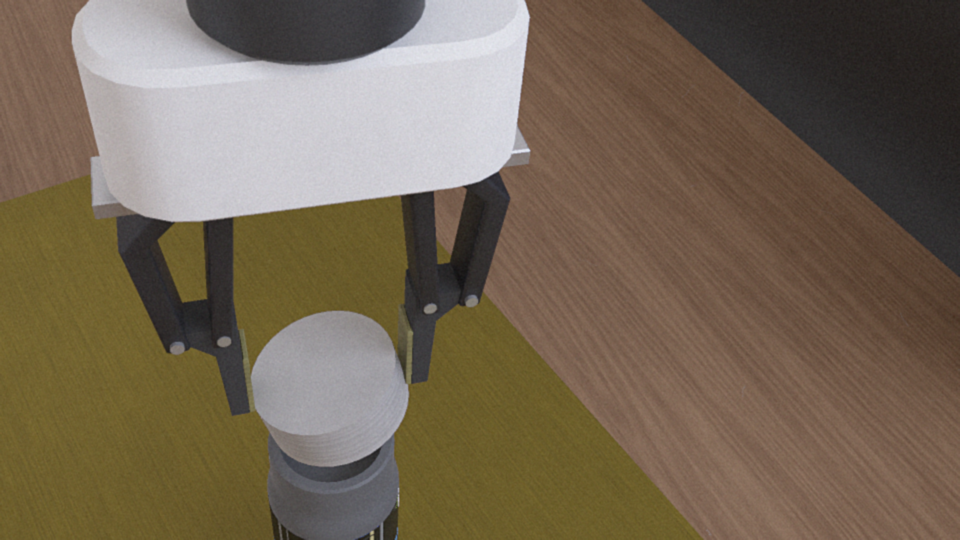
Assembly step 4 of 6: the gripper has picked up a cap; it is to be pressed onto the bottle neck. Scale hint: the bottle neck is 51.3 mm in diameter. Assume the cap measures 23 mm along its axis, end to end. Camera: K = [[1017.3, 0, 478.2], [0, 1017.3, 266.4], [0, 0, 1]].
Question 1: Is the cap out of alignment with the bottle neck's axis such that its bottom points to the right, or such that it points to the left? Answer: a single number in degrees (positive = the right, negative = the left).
14
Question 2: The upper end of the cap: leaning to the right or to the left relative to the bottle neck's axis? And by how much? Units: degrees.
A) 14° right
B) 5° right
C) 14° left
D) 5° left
C
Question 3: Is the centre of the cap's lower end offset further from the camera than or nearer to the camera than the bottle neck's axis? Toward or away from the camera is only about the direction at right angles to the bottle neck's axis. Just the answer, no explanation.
nearer
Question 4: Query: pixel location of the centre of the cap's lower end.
(338,403)
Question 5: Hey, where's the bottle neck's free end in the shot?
(331,438)
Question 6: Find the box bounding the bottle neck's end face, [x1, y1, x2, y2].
[270, 390, 391, 489]
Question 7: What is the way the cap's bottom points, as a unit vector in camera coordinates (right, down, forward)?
[0.16, 0.64, 0.75]
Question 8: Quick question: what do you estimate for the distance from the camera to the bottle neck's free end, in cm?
42.6 cm
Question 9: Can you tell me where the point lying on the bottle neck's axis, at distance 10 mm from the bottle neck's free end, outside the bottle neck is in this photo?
(330,423)
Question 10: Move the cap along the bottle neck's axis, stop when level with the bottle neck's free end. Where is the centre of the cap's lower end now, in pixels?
(340,445)
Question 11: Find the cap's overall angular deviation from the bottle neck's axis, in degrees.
14
